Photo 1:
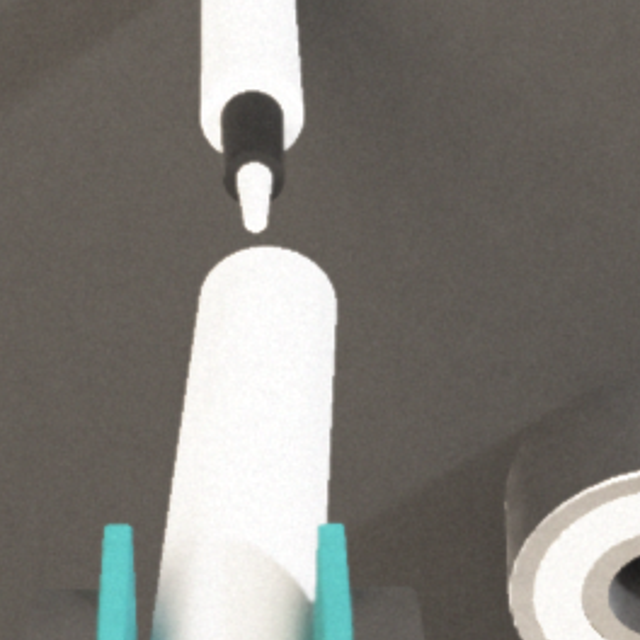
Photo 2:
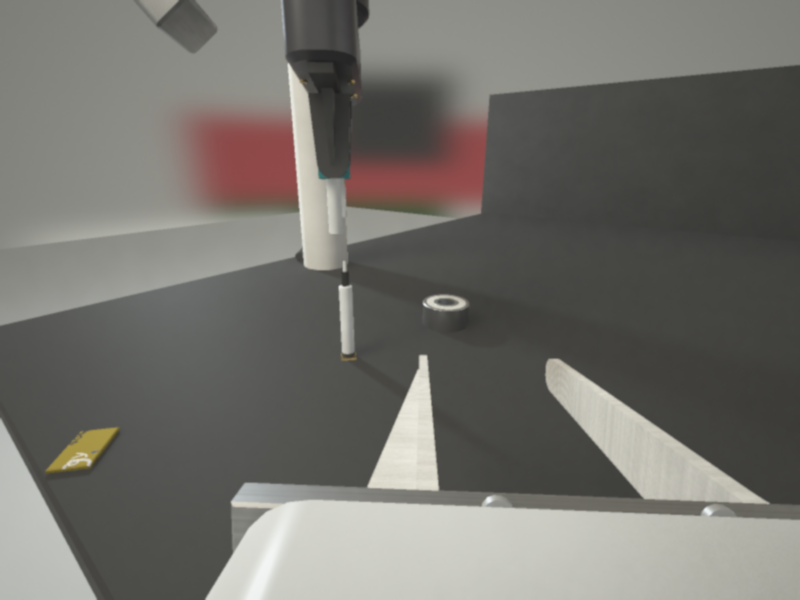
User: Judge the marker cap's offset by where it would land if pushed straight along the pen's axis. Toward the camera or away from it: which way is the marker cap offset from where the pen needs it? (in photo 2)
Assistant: Away
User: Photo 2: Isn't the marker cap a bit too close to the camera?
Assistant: No
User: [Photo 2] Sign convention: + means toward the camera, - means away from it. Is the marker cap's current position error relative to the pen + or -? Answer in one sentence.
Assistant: The error is -.
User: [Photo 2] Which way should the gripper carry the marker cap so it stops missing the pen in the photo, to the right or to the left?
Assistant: It should carry it to the right.
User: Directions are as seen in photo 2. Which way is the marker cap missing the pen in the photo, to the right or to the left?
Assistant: It's missing it to the left.
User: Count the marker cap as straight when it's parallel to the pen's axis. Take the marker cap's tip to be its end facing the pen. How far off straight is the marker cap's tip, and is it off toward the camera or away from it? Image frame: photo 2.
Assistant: 4°, away from the camera
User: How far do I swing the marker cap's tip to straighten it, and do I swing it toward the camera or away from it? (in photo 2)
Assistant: 4°, toward the camera
